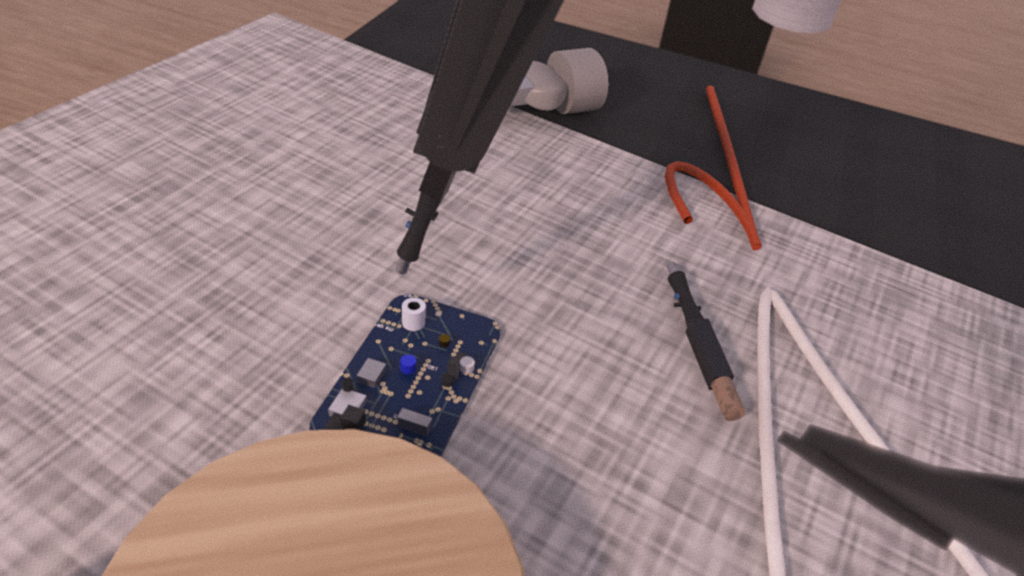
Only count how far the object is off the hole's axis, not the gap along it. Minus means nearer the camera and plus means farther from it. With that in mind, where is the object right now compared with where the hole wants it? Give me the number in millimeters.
-3.9 mm

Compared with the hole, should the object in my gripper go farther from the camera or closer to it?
It should go farther from the camera.

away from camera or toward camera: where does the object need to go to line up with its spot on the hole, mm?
away from camera, 3.9 mm

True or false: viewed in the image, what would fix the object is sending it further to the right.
True

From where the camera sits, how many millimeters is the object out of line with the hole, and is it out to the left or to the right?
4.7 mm, to the left

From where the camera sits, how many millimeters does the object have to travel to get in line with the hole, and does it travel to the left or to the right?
4.7 mm, to the right

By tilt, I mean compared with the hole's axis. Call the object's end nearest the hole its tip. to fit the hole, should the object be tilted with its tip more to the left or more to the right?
right

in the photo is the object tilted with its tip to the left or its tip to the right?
left

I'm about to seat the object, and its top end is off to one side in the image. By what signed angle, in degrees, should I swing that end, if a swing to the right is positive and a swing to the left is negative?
-17°
